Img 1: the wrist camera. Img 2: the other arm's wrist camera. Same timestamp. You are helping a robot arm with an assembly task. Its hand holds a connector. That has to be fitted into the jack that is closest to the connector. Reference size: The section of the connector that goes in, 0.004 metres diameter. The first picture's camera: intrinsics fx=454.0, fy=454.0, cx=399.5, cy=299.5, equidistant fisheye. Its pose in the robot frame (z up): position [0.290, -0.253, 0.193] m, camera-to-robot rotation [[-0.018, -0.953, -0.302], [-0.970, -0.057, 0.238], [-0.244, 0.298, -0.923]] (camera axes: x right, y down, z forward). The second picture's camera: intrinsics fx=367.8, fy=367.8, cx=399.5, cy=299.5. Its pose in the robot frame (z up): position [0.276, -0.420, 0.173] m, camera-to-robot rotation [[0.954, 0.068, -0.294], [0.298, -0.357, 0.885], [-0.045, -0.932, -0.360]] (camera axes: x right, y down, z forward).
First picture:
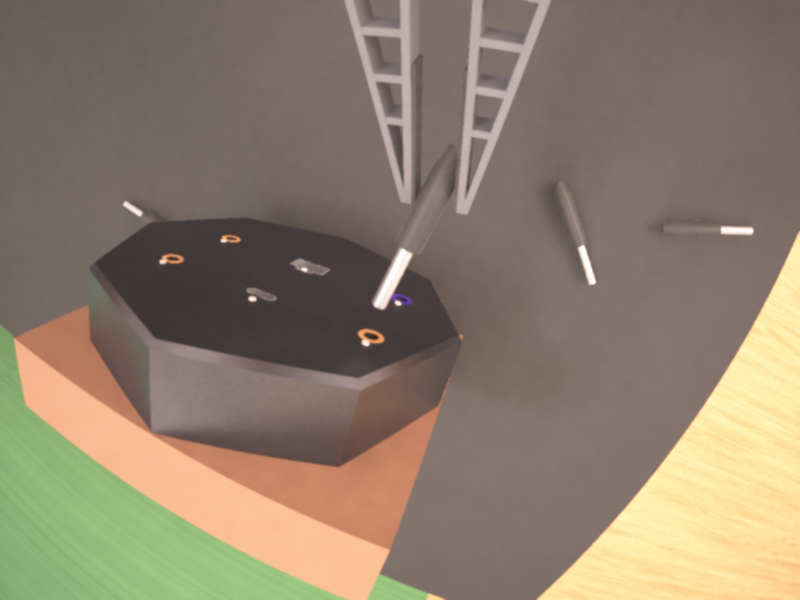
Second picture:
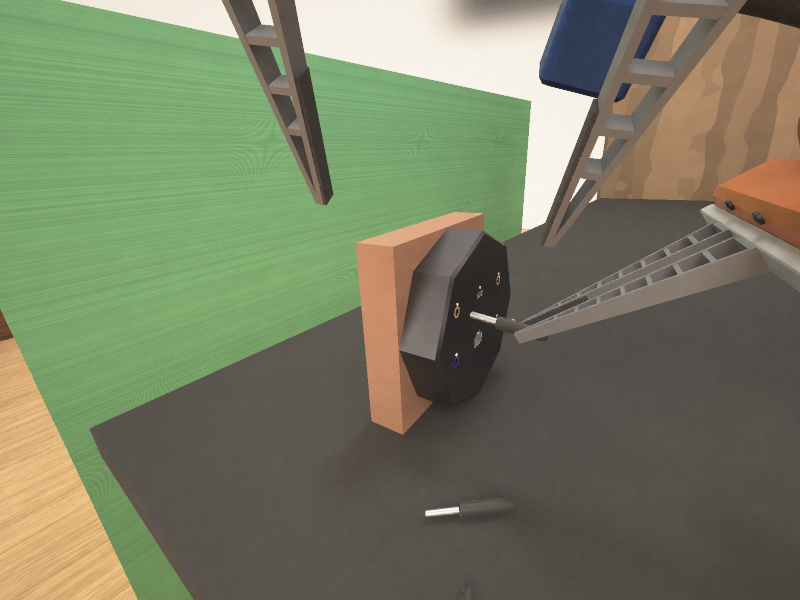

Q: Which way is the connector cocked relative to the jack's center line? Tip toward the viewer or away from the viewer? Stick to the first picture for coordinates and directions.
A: Away

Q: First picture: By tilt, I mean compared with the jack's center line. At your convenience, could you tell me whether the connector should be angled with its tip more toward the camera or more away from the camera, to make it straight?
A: Toward

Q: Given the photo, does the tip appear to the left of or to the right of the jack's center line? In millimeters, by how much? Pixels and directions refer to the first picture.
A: Left, 0.4 mm

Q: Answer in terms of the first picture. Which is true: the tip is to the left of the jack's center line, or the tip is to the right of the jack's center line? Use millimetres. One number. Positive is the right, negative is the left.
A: -0.4

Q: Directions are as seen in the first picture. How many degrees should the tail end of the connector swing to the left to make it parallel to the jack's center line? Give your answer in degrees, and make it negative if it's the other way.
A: 10

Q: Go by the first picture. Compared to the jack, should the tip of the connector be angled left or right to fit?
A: Right.

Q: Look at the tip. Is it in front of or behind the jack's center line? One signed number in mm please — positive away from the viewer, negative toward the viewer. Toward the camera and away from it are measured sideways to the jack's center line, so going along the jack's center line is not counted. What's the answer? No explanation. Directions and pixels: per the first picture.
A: -0.2
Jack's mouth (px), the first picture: (371, 336)
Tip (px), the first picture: (377, 306)
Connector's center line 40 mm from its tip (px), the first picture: (448, 167)
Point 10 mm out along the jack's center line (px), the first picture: (380, 303)
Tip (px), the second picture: (471, 314)
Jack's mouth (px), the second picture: (456, 312)
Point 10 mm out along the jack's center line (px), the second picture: (472, 315)
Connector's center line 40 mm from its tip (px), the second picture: (536, 334)
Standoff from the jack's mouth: 9.0 mm
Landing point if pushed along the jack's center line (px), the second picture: (457, 311)
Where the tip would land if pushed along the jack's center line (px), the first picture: (369, 336)

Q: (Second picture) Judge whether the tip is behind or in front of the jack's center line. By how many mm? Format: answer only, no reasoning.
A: Behind, 0.2 mm
